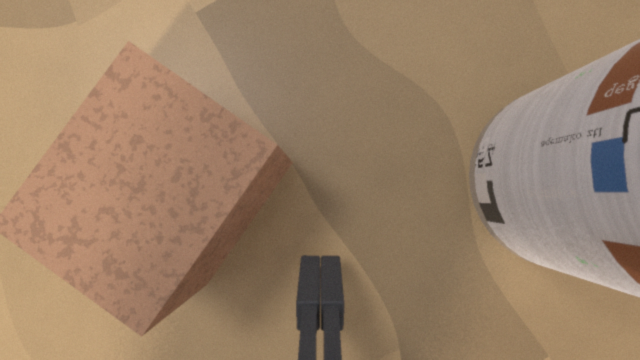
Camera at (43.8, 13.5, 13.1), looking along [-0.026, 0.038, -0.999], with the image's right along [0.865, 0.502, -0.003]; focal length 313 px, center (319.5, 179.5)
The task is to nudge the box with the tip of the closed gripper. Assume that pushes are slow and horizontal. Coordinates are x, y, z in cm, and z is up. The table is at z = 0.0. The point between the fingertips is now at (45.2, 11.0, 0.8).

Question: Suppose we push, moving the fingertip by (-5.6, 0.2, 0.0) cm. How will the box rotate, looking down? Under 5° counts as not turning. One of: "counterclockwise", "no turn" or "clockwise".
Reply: no turn

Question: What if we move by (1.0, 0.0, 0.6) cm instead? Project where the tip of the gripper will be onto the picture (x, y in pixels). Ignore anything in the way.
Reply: (344, 285)

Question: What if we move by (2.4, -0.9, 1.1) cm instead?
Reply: (367, 332)

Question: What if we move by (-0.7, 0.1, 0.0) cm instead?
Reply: (306, 257)
